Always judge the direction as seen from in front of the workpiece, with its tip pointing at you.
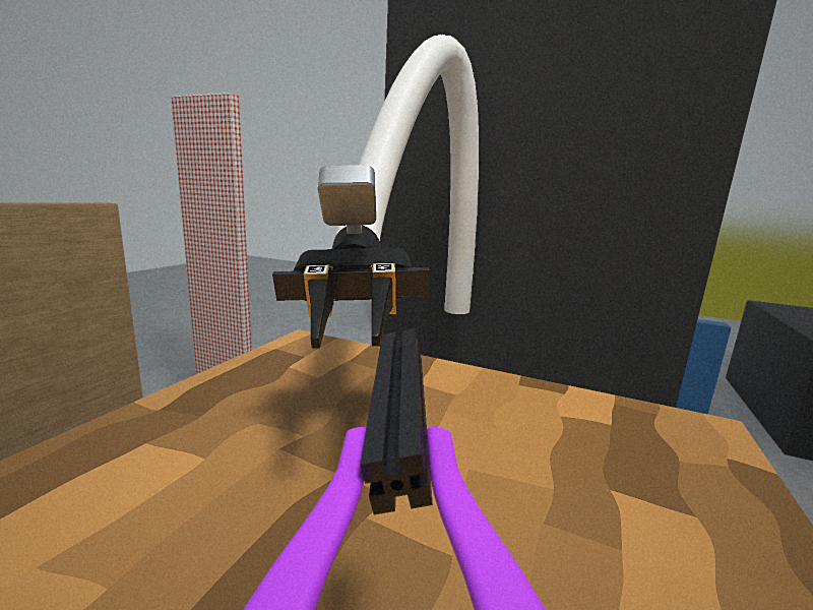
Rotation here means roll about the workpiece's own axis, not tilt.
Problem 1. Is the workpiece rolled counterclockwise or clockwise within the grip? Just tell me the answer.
Clockwise
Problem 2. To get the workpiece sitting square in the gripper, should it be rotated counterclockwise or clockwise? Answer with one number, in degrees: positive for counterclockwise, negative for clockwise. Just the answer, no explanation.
12
